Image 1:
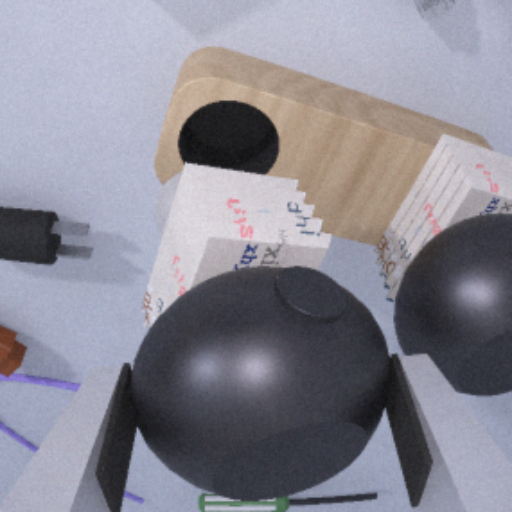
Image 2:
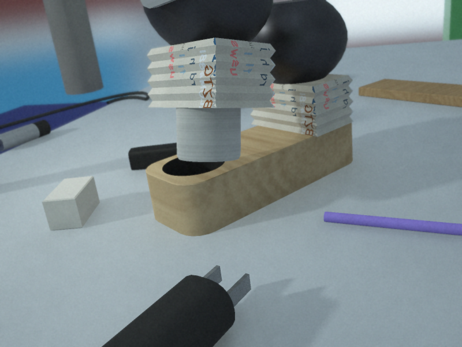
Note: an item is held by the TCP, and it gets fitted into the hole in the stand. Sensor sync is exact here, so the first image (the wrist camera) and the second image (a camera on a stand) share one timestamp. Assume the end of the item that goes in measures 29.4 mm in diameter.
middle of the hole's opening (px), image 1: (228, 146)
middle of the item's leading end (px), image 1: (199, 203)
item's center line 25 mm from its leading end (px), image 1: (216, 254)
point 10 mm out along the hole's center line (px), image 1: (228, 163)
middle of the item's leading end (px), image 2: (208, 158)
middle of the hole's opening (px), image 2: (193, 163)
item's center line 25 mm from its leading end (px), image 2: (208, 103)
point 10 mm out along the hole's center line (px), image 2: (190, 145)
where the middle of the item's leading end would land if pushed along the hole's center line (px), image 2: (211, 173)
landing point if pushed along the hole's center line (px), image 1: (201, 189)
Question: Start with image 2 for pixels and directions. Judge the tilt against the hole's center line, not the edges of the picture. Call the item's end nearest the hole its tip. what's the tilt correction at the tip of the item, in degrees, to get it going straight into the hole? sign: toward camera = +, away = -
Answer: -12°
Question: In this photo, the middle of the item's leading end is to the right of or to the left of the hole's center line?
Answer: right
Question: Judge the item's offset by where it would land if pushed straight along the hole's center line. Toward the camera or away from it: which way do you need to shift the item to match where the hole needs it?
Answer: Away
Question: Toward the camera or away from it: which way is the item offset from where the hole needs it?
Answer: Toward
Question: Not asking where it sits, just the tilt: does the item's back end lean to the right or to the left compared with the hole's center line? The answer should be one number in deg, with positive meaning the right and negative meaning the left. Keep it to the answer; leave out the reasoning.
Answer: +8
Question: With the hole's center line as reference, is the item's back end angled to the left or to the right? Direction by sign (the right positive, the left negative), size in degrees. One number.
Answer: +8
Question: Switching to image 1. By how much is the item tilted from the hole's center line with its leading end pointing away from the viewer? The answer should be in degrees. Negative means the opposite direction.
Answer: +2
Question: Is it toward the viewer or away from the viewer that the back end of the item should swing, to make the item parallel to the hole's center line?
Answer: away
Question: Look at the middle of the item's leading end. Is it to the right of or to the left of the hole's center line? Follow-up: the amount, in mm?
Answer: left, 7.8 mm
